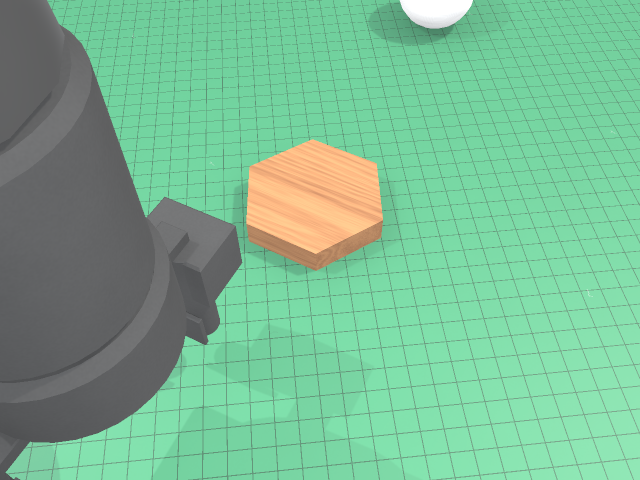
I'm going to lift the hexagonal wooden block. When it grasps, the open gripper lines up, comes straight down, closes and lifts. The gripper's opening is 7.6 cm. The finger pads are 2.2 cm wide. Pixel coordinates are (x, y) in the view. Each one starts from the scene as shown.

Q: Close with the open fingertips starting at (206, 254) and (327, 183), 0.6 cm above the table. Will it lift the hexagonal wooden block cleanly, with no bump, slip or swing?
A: No

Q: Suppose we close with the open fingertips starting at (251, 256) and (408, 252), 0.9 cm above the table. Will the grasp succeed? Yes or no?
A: No

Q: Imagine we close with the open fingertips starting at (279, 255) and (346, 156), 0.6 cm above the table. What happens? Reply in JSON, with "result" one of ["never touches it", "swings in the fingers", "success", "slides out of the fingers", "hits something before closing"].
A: {"result": "success"}

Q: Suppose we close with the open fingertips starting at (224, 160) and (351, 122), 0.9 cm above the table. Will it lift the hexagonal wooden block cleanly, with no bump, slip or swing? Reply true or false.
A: false

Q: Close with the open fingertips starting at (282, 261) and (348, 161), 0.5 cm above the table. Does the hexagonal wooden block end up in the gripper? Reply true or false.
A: true
